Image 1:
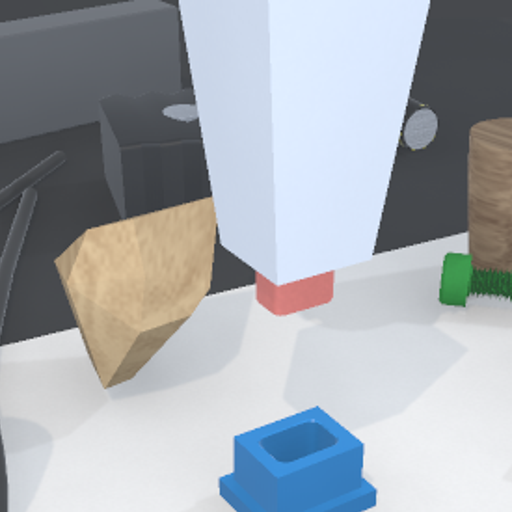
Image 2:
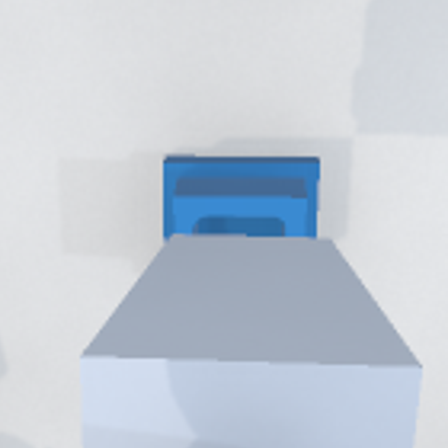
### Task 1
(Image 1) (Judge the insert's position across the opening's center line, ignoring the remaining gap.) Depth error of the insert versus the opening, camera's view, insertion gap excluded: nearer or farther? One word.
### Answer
farther
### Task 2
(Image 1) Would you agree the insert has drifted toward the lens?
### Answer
No
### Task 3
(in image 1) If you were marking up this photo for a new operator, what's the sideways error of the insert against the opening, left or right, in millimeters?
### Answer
Left, 1 mm
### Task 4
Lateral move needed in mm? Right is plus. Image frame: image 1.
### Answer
1 mm
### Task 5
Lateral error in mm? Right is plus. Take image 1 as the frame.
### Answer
-1 mm
